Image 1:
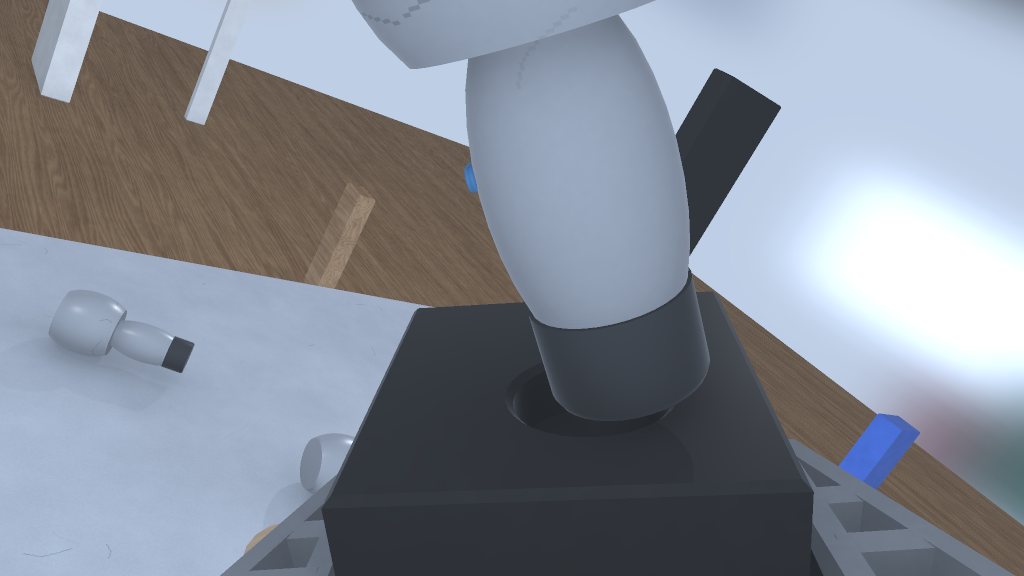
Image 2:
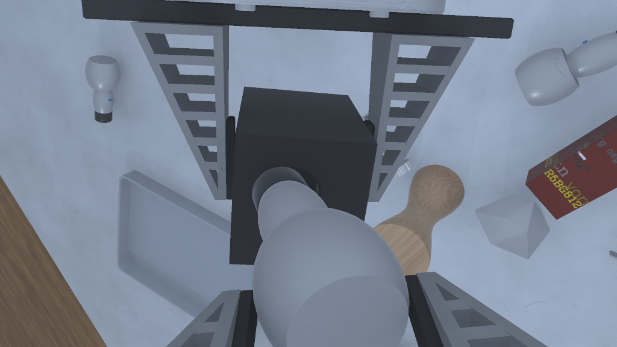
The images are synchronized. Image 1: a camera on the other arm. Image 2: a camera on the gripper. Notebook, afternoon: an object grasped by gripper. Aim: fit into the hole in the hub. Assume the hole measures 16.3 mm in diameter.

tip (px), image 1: (630, 377)
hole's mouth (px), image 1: (591, 390)
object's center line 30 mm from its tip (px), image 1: (553, 78)
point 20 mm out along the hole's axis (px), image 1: (579, 201)
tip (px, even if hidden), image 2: (278, 190)
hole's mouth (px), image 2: (291, 193)
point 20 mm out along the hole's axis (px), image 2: (295, 228)
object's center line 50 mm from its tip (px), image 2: (332, 297)
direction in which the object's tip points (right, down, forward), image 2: [-0.26, -0.37, 0.89]
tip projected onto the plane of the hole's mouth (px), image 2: (278, 187)
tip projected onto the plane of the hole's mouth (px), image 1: (631, 397)

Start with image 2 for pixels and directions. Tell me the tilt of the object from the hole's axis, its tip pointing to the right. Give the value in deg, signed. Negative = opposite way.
-11

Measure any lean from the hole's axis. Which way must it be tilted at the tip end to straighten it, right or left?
right

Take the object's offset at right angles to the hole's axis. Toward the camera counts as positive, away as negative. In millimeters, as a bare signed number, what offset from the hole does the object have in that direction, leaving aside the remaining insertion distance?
2.4

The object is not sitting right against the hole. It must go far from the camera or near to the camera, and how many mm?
Far from the camera, by 2.4 mm.

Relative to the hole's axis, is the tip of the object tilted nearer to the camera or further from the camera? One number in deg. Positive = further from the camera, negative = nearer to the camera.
0

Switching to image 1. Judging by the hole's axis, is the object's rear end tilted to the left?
yes

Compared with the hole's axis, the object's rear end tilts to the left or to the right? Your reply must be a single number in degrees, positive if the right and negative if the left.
-11
